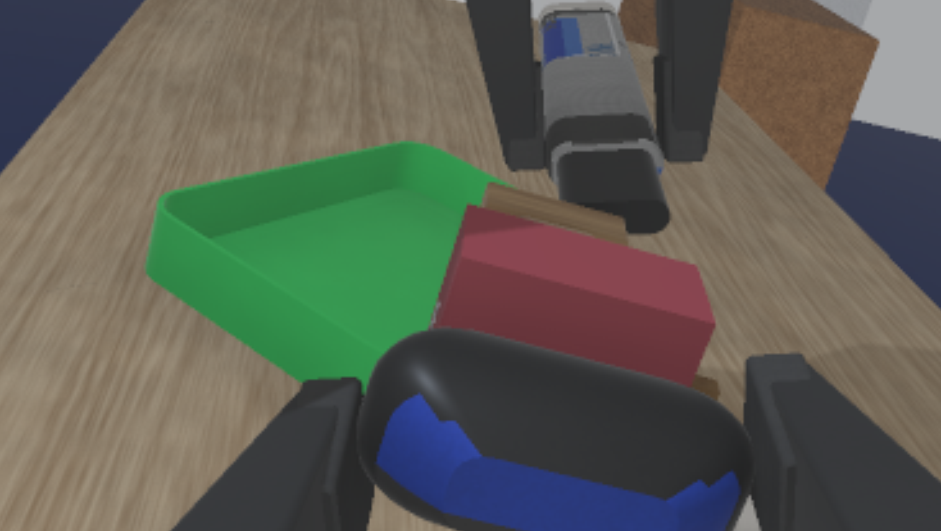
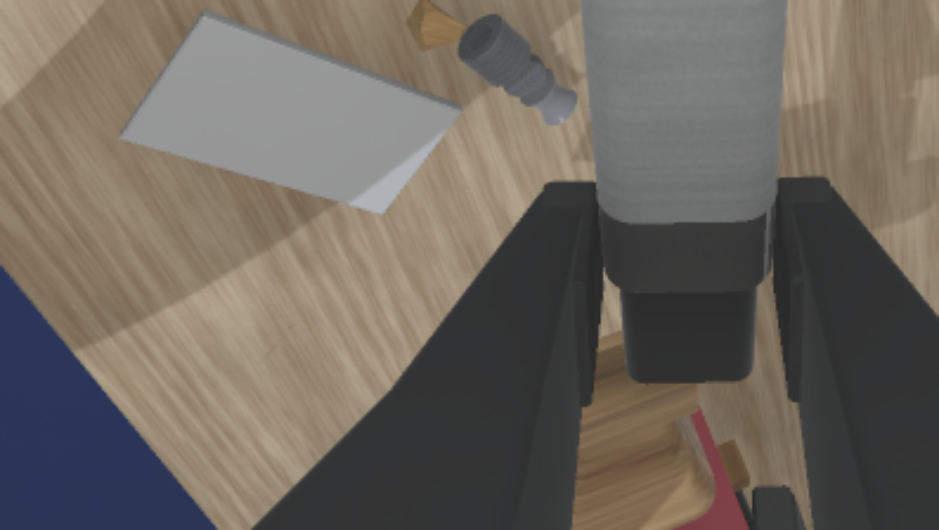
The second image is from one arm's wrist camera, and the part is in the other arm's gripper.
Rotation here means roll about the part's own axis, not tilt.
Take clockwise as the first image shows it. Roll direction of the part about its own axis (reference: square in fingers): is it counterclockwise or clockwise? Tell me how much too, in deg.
20° clockwise

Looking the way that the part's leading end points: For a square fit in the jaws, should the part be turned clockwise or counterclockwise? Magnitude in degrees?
20° counterclockwise

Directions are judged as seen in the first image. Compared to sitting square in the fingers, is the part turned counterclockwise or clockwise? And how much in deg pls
20° clockwise

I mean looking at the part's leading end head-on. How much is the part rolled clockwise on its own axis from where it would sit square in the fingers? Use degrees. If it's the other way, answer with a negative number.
-20
